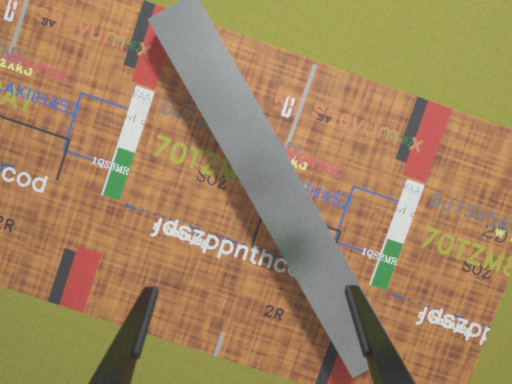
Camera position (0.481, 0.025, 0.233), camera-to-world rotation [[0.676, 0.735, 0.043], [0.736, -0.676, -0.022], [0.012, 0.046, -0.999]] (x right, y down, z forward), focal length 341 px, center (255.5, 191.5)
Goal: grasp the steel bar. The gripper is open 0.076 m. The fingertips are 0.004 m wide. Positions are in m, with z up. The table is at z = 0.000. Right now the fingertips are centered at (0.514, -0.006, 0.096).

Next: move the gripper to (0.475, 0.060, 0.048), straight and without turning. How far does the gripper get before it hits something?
All the way

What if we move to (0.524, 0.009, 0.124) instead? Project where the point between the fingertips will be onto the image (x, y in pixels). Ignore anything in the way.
(307, 308)

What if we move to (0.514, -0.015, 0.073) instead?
(238, 285)

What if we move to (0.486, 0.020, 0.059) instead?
(250, 190)

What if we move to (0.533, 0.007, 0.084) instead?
(301, 290)
